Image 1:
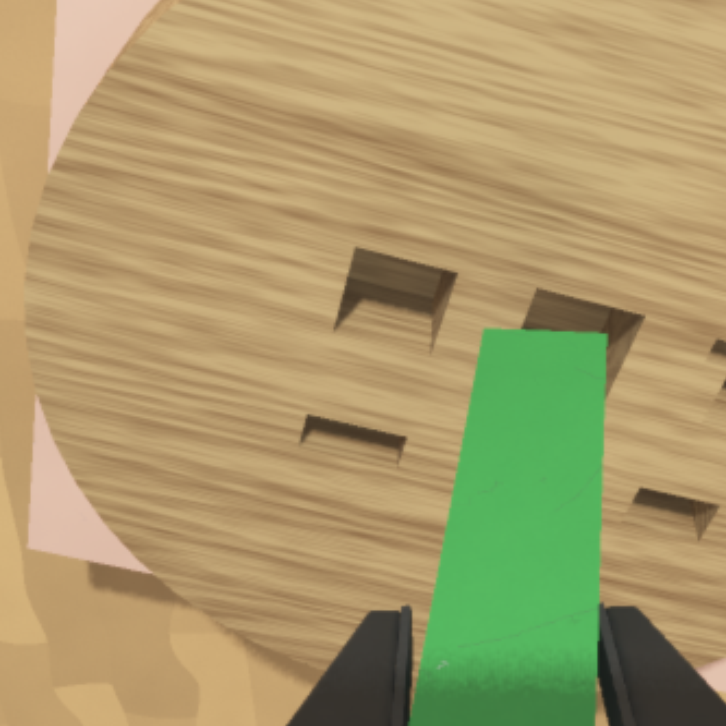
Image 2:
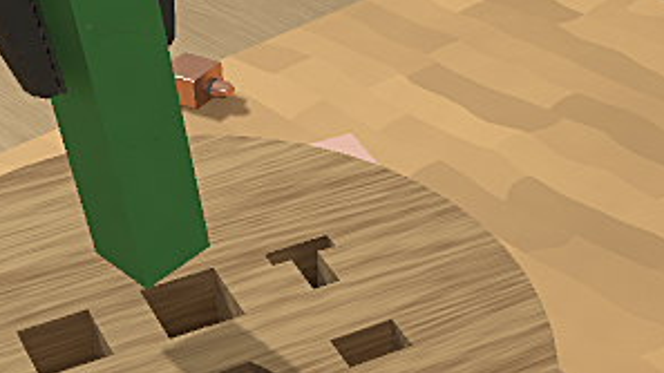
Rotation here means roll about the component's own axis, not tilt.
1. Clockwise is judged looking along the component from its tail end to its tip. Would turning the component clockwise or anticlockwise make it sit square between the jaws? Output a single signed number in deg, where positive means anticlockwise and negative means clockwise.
0
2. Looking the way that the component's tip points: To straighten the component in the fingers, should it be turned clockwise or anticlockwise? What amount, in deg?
0°
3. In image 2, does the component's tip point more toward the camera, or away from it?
away
